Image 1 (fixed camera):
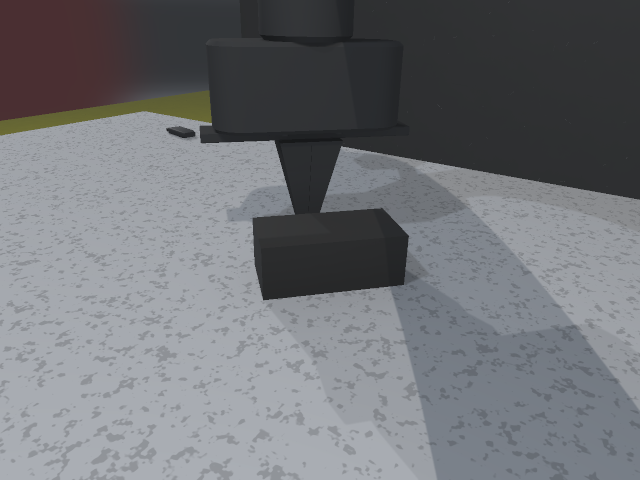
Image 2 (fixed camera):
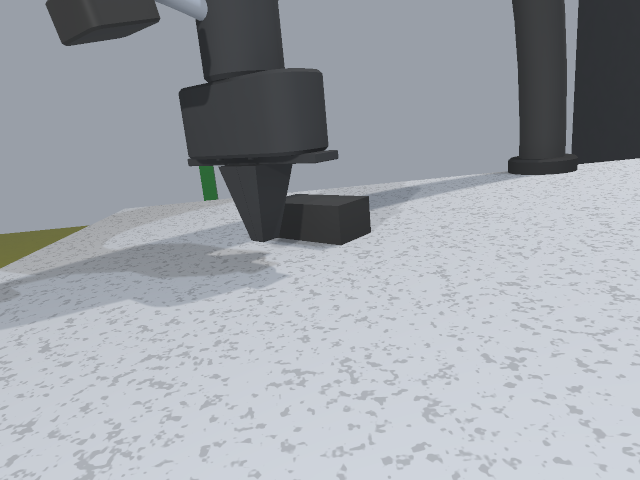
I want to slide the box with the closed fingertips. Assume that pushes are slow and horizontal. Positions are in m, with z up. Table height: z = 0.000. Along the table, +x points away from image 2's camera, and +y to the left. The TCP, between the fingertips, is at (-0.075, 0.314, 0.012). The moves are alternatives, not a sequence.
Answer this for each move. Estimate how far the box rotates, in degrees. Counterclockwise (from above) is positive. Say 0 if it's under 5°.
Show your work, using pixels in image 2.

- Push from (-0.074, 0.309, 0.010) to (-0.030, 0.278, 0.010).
Center of mass: (316, 217)
Path: (272, 240) to (313, 224)
The line of the push goes through the center of mass.
That leaves almost no lever to turn it.
Answer: 0

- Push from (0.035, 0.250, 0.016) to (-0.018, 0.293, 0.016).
Center of mass: (316, 217)
Path: (341, 202) to (296, 217)
Looking along the push, its line passes 0.020 m right of the center of mass.
Pushing on the right turns it counterclockwise.
Answer: 38
